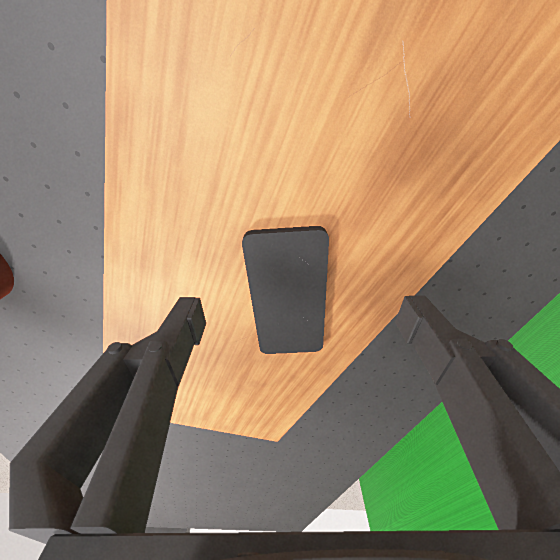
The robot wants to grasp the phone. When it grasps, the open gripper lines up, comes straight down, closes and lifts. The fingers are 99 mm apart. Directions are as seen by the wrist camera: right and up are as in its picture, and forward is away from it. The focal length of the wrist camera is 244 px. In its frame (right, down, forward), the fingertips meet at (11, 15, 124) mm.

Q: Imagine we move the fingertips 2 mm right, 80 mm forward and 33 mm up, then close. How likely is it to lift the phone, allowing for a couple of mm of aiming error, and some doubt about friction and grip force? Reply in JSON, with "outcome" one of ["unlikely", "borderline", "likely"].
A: {"outcome": "borderline"}

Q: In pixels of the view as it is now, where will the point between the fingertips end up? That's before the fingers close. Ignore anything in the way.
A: (295, 259)

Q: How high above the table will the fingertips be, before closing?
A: 6 mm

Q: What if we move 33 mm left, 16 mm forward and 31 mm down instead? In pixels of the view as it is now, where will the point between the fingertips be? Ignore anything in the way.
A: (241, 361)

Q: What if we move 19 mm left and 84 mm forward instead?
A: (270, 297)

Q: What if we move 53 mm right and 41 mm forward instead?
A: (375, 302)

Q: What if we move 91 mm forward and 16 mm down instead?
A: (292, 315)
